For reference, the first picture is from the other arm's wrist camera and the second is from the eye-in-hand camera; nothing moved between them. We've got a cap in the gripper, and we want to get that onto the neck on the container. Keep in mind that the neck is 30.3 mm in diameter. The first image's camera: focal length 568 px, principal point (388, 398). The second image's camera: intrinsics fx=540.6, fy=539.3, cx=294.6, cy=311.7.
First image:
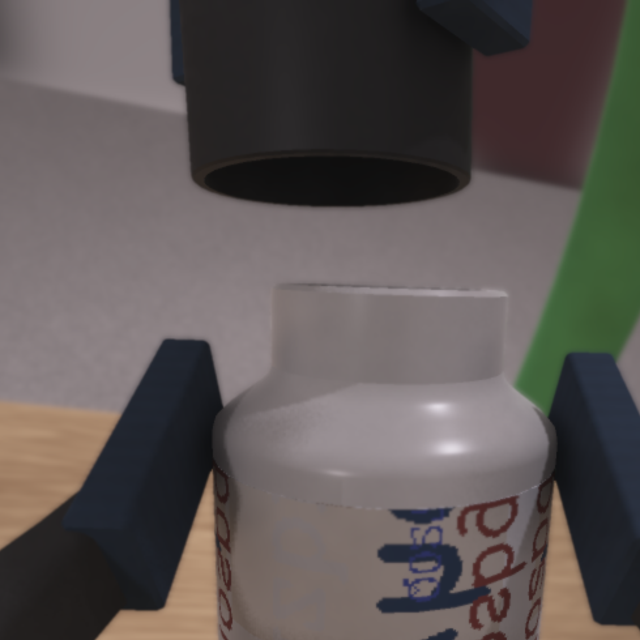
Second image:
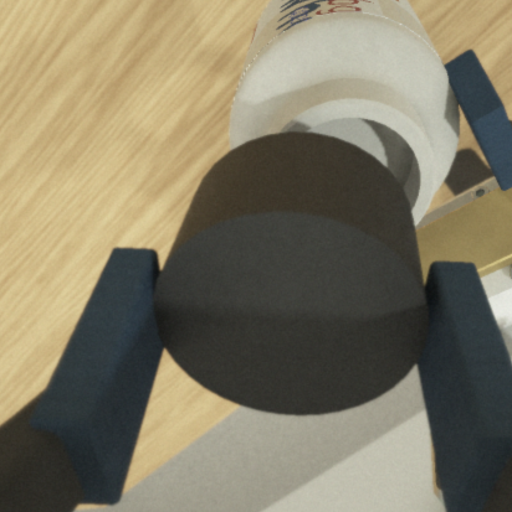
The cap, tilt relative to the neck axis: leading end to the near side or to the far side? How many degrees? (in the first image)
2° to the near side

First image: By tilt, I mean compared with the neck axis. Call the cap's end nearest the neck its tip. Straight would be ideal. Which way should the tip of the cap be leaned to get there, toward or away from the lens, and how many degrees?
Away from the lens, 2°

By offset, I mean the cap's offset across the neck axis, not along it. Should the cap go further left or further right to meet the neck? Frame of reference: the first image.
right

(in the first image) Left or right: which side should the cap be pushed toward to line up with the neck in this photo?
right

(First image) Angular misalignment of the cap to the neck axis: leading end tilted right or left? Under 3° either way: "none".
none

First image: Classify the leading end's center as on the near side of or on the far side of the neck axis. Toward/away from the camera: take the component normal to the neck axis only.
Far side

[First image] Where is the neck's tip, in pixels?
(389, 286)

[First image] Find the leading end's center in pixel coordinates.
(334, 186)

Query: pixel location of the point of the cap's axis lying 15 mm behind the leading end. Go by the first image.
(331, 60)

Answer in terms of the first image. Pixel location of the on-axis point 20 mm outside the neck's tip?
(395, 119)

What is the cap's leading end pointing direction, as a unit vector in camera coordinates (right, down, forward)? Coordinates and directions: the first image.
[0.01, 0.99, 0.17]

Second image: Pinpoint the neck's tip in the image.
(347, 188)

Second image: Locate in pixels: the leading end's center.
(300, 238)

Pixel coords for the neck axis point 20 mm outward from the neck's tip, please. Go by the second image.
(354, 256)

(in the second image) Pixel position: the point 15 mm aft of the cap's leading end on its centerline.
(292, 299)

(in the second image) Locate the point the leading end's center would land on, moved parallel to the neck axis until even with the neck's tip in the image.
(301, 198)

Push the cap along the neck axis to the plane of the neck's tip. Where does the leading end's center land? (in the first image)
(333, 284)

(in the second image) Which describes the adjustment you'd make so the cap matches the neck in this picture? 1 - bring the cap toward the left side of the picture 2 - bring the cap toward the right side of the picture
2

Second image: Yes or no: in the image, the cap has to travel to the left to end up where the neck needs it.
No
